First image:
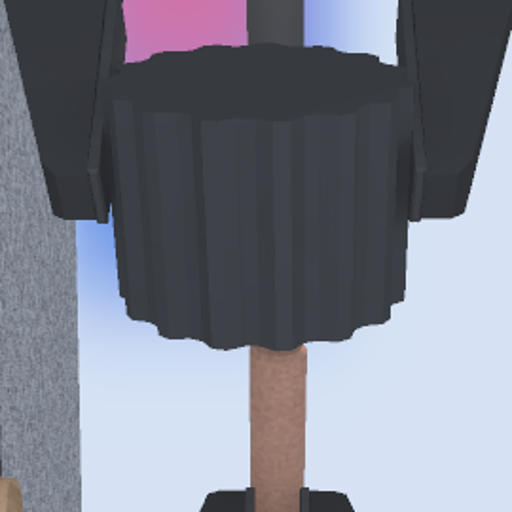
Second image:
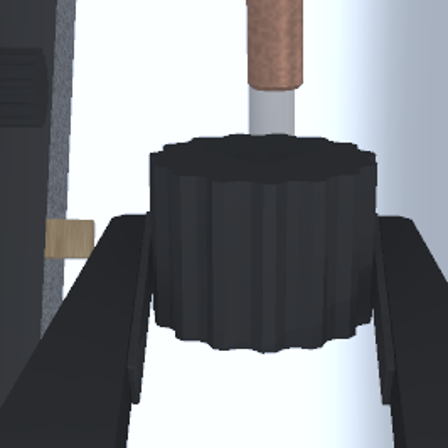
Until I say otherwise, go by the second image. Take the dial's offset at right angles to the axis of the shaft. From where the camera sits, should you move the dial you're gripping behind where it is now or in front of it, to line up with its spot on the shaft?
In front
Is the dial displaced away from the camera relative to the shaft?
Yes
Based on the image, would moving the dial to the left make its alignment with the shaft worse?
Yes
